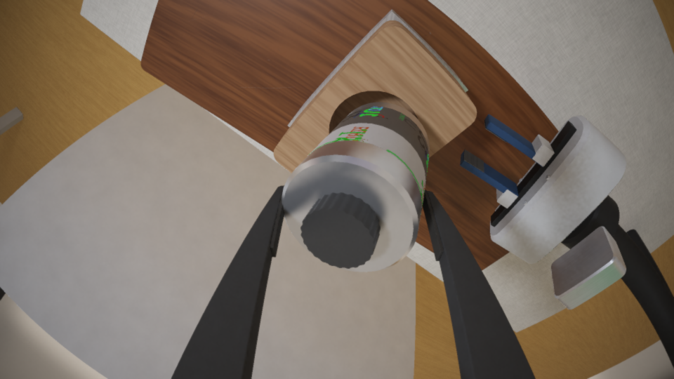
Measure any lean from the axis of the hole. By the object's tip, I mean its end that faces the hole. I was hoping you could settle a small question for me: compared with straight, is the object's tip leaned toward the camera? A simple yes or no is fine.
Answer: No
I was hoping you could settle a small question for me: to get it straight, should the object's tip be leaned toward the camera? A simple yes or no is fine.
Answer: Yes
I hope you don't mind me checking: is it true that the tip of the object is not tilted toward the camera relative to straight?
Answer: Yes
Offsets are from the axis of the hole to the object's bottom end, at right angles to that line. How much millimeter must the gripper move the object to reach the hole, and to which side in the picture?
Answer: 7 mm to the left
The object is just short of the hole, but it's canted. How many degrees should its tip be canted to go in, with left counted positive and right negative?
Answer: +9°
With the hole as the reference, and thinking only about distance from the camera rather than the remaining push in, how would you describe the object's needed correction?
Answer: Closer to the camera
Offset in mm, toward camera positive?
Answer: -3 mm
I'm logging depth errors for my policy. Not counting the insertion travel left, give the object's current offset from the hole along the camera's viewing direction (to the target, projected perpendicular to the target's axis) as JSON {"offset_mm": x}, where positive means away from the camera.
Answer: {"offset_mm": 3}
